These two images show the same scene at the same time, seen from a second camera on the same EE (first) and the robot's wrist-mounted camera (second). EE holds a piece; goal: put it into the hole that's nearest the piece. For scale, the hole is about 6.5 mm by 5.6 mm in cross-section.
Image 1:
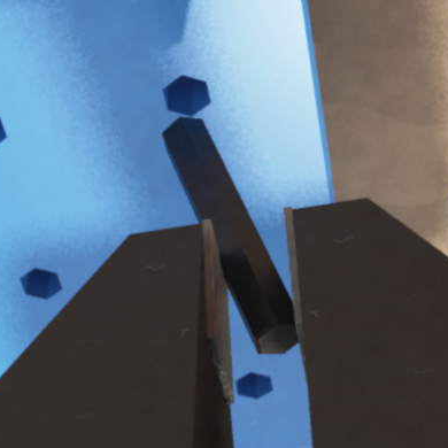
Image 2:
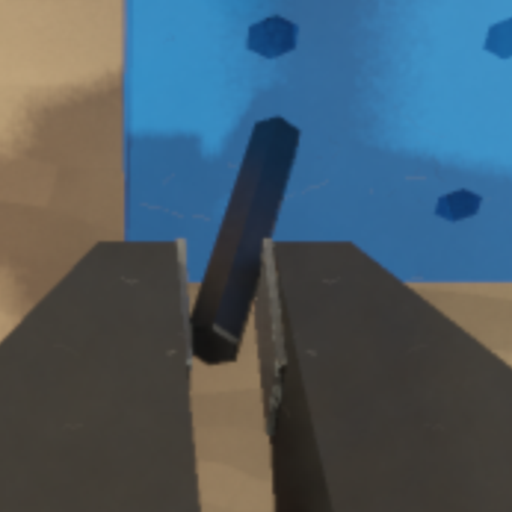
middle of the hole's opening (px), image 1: (186, 96)

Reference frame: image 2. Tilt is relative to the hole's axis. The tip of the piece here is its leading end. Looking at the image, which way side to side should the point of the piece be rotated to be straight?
Left
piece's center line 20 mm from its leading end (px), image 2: (239, 254)
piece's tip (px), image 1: (183, 133)
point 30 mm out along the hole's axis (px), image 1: (188, 256)

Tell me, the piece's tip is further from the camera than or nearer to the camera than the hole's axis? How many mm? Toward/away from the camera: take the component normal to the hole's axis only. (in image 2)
3.2 mm further

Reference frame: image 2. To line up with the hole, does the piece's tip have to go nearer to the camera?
yes
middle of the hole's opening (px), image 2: (272, 37)

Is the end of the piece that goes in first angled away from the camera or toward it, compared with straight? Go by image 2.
away

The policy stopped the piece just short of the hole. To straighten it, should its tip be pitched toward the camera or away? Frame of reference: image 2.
Its tip should be pitched toward the camera.
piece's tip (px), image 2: (276, 135)
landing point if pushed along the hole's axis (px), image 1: (182, 73)
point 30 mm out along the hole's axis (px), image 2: (295, 236)
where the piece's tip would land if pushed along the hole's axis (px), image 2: (268, 60)
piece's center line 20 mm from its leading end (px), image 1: (238, 249)
